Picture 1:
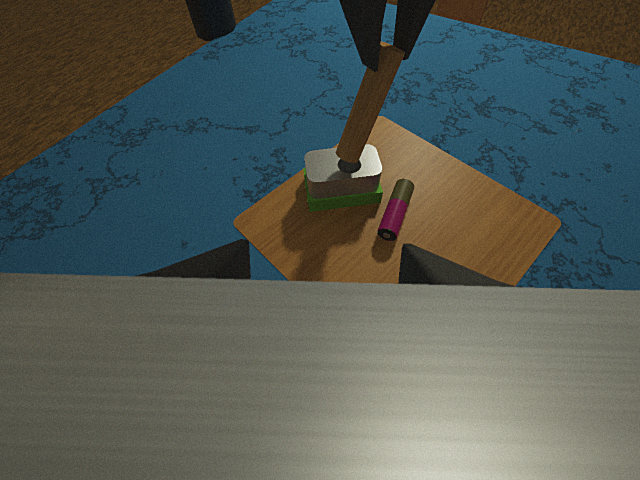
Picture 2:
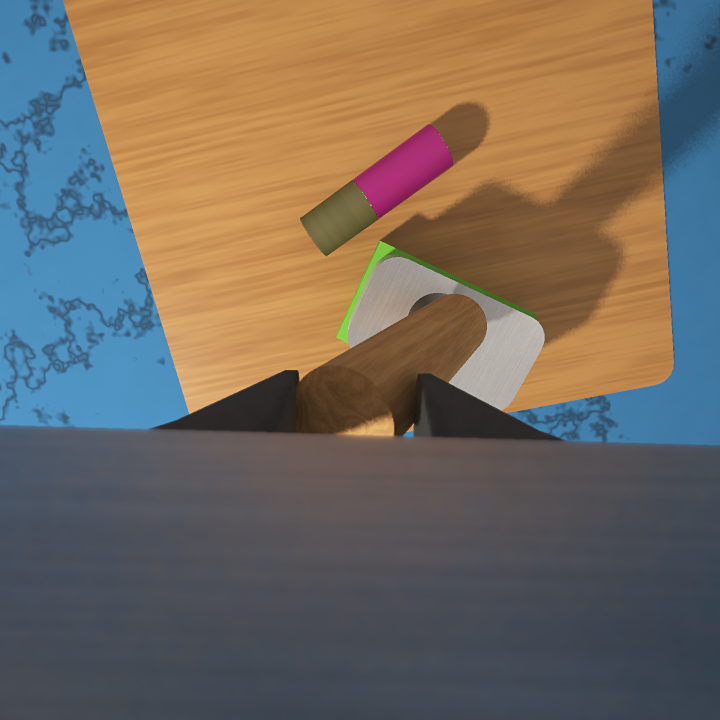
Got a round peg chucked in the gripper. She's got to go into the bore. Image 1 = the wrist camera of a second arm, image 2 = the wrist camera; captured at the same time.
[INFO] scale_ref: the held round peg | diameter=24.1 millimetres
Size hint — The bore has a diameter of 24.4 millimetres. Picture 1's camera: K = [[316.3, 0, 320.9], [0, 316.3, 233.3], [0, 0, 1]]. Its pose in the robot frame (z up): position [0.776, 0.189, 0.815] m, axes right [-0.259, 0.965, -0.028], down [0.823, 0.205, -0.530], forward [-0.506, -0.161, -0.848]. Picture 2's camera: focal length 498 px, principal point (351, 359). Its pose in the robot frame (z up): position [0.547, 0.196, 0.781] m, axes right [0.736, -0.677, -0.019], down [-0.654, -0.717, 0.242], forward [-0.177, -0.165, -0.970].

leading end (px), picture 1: (347, 155)
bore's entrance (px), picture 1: (349, 164)
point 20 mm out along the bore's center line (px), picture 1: (350, 149)
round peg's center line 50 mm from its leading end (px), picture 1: (367, 106)
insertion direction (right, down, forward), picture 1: [0.03, 0.53, 0.85]
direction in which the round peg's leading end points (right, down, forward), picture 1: [-0.29, 0.71, 0.64]
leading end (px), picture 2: (454, 325)
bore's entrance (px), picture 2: (436, 322)
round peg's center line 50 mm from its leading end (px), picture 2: (412, 360)
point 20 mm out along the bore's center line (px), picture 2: (444, 331)
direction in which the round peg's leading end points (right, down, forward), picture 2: [0.43, -0.26, 0.87]
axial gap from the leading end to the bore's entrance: 16.0 mm
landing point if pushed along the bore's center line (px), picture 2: (447, 318)
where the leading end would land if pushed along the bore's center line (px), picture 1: (346, 167)
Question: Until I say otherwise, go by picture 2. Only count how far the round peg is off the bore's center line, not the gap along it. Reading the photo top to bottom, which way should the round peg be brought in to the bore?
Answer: Toward the bottom
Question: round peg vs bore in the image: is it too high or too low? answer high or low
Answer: high
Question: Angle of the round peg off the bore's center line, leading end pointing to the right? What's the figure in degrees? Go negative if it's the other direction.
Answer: 24
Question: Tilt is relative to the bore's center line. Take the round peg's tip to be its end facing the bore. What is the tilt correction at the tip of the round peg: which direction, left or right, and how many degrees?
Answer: Left, 24°
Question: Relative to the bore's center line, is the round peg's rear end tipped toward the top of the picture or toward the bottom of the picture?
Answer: down
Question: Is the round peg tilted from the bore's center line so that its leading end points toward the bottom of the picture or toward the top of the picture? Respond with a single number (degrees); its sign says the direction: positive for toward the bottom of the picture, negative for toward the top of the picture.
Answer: -3
